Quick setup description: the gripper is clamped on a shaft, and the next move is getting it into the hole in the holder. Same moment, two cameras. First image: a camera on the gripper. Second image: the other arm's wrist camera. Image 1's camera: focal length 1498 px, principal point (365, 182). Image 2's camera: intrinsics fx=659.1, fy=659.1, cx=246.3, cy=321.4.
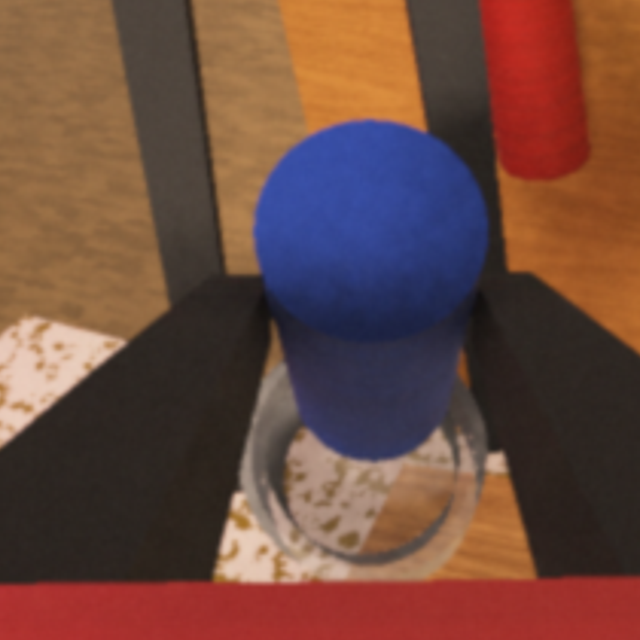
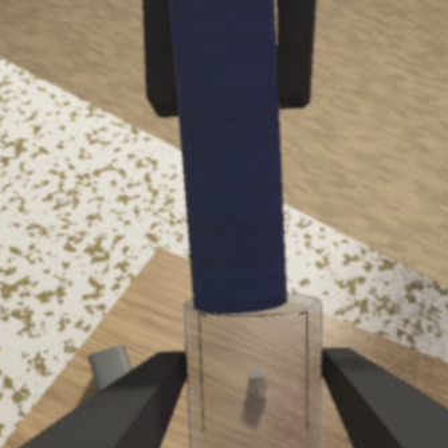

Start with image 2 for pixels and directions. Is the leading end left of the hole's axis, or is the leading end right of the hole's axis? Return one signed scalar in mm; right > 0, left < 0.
-3
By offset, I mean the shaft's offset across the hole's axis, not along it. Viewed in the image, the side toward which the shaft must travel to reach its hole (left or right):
Right
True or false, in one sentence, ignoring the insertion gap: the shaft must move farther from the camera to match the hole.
True, it must move farther from the camera.
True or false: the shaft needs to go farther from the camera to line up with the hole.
True
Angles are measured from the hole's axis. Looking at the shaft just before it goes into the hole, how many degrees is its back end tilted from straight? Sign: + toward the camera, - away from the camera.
+2°
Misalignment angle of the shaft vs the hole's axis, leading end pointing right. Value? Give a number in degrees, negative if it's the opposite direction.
2
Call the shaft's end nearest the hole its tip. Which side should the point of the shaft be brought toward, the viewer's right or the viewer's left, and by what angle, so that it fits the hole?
The viewer's left, 2°
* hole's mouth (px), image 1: (362, 452)
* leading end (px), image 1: (372, 382)
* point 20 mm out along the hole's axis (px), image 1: (356, 433)
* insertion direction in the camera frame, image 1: [0.04, 0.30, 0.95]
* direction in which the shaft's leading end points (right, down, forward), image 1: [0.01, 0.33, 0.94]
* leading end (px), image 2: (240, 302)
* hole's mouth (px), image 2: (252, 302)
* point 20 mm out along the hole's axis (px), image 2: (251, 225)
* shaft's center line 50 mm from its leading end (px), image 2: (227, 88)
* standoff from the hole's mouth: 2 mm
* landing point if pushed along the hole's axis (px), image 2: (240, 309)
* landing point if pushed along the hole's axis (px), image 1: (372, 384)
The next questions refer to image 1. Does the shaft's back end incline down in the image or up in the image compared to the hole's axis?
up
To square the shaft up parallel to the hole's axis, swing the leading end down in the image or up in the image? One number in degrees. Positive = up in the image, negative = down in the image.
2
